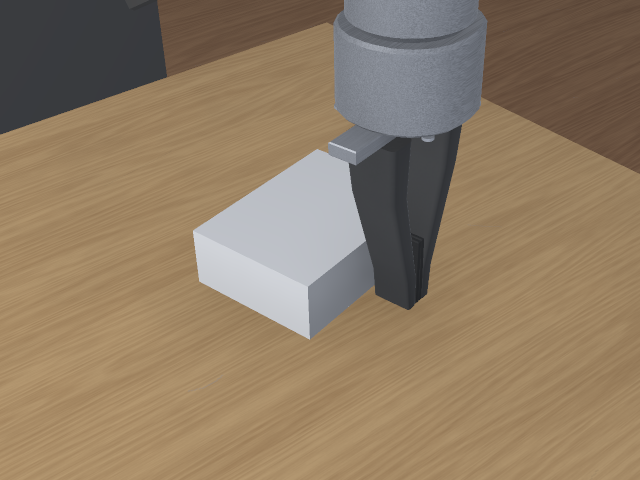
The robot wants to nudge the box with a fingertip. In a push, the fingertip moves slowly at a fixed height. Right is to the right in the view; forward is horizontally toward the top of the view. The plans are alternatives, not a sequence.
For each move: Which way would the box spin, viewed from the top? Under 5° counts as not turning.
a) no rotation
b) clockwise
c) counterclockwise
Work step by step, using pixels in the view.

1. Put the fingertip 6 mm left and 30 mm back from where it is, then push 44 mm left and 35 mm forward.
Center of mass: (313, 236)
Path: (393, 336) to (294, 287)
Looking along the push, its line passes 27 mm left of the center of mass.
Pushing on the left turns it clockwise.
Answer: b

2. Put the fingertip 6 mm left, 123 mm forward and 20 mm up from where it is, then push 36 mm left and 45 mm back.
Center of mass: (313, 236)
Path: (375, 124) to (309, 169)
Looking along the push, its line passes 30 mm right of the center of mass.
Pushing on the right turns it counterclockwise.
Answer: c

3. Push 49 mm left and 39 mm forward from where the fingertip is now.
Center of mass: (313, 236)
Path: (401, 293) to (298, 245)
The line of the push goes through the center of mass.
That leaves almost no lever to turn it.
Answer: a

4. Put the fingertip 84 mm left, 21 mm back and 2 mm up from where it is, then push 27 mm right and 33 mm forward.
Center of mass: (313, 236)
Path: (216, 323) to (279, 276)
The line of the push goes through the center of mass.
That leaves almost no lever to turn it.
Answer: a

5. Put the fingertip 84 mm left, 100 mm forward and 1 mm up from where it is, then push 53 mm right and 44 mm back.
Center of mass: (313, 236)
Path: (235, 178) to (333, 223)
Looking along the push, its line passes 24 mm left of the center of mass.
Pushing on the left turns it clockwise.
Answer: b

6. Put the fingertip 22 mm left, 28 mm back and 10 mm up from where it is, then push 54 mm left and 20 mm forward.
Center of mass: (313, 236)
Path: (356, 318) to (235, 291)
Looking along the push, its line passes 50 mm left of the center of mass.
Pushing on the left turns it clockwise.
Answer: b
